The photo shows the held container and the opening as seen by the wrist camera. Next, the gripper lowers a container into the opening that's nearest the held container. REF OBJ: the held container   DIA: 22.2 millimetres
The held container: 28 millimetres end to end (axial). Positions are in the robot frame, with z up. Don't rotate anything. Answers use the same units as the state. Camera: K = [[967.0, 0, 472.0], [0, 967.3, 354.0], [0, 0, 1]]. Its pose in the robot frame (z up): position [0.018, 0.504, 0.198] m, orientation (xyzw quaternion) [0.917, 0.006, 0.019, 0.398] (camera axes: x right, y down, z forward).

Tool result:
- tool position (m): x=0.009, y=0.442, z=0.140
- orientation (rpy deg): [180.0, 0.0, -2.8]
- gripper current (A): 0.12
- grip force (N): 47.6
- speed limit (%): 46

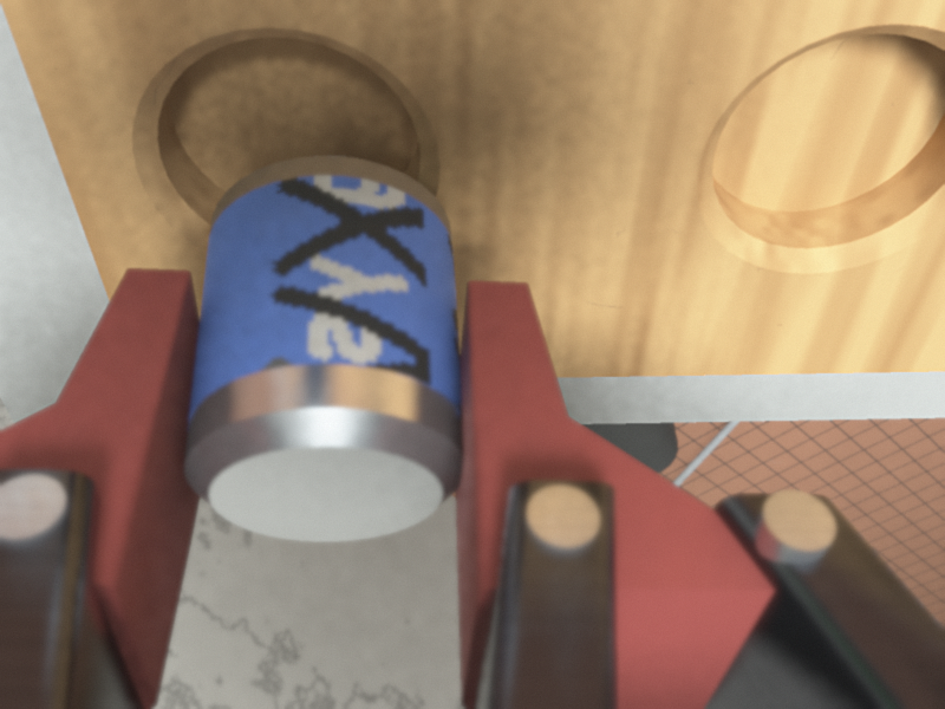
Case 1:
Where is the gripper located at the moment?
x=0.009, y=0.442, z=0.140
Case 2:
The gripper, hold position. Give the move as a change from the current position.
x=0.000, y=0.000, z=0.000
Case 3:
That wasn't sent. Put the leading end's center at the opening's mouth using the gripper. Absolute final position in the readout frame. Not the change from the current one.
x=0.005, y=0.447, z=0.138
